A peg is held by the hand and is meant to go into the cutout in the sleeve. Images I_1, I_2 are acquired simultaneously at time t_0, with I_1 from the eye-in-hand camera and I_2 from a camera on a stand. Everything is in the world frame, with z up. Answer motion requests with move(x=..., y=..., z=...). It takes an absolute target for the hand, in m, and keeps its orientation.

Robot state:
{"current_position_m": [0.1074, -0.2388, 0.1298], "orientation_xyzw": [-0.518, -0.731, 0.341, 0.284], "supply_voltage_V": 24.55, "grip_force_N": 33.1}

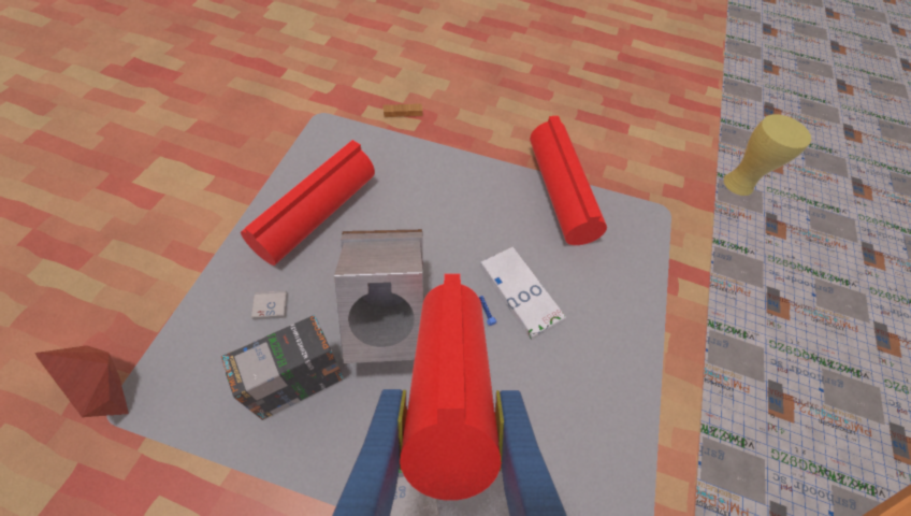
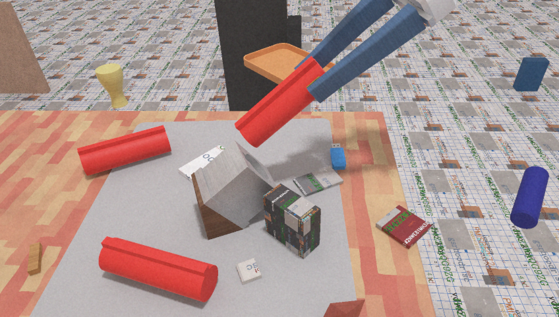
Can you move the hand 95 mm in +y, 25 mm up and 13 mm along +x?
move(x=0.1204, y=-0.1438, z=0.1548)
